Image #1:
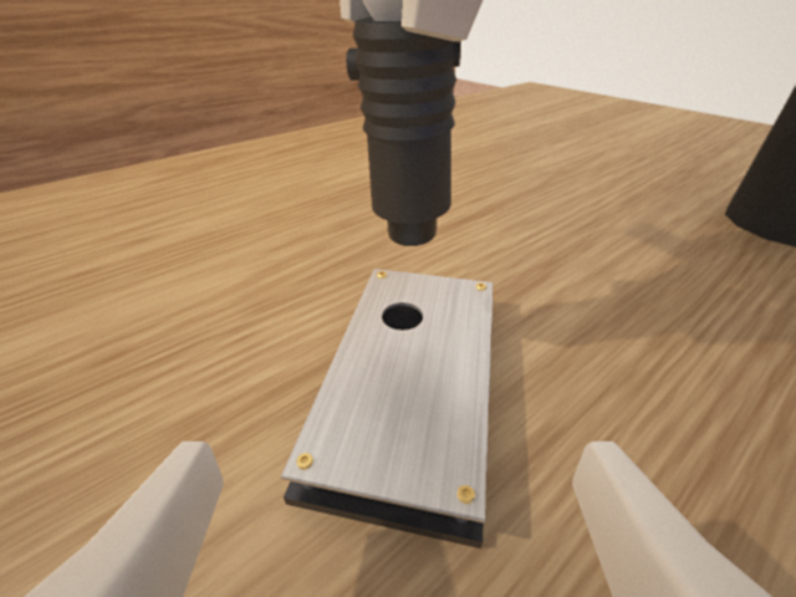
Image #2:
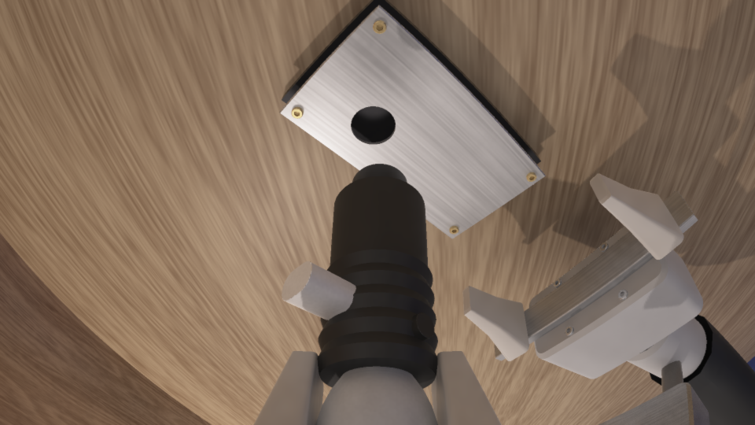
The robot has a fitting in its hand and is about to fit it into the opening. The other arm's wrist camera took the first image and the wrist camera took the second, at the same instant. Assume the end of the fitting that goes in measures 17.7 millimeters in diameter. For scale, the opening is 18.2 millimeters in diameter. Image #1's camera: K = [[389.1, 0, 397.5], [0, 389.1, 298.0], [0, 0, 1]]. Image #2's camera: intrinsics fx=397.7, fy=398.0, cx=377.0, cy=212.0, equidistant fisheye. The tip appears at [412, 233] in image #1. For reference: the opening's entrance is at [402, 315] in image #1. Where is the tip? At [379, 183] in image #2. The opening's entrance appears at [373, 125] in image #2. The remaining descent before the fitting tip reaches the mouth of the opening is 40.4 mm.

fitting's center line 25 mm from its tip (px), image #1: [409, 166]
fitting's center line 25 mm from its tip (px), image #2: [379, 244]
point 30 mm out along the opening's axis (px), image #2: [372, 170]
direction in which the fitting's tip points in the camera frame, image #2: [0.01, -0.72, 0.69]
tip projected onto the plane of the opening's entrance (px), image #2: [379, 120]
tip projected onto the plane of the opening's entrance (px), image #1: [410, 317]
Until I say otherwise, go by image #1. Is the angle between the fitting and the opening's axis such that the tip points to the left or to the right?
right
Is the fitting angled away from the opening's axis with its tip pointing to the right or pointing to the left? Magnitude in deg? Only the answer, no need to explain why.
3° right
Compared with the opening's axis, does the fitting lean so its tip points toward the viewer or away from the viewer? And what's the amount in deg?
1° away
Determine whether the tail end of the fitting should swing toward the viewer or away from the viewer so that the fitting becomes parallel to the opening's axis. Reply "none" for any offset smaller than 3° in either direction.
none
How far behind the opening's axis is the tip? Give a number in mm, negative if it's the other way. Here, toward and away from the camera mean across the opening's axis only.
-0.7
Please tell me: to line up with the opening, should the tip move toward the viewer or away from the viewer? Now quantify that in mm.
0.7 mm away
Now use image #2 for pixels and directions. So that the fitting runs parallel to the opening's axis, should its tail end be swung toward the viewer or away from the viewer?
toward
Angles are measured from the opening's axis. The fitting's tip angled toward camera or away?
toward
